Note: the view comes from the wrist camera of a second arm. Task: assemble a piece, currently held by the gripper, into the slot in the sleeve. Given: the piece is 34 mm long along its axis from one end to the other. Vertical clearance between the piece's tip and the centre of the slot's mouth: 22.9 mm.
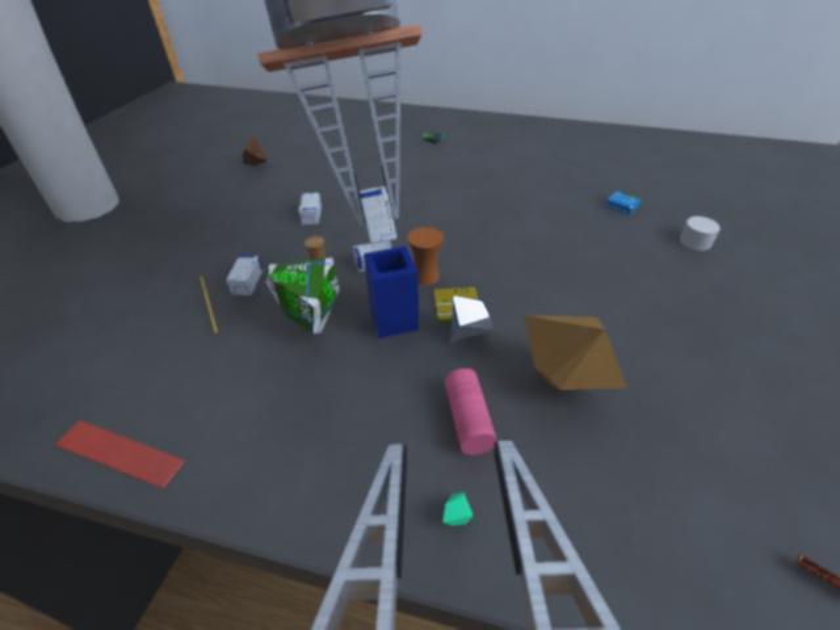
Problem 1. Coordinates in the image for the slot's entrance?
(390, 261)

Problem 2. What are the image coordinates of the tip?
(383, 239)

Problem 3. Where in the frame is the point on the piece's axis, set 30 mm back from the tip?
(373, 194)

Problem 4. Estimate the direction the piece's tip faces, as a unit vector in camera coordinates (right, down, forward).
[0.18, 0.93, 0.31]

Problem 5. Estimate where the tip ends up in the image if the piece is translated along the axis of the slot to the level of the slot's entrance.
(385, 267)

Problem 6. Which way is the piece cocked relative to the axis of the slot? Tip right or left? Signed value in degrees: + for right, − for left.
8

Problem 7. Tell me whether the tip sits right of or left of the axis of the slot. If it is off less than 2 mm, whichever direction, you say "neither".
Left

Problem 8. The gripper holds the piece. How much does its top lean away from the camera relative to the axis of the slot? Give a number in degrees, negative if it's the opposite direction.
26

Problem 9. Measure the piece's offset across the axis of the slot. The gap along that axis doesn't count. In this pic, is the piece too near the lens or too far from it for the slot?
Too near

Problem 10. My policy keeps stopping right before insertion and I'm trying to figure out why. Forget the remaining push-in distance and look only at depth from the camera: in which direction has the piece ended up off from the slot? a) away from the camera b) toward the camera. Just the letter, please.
b
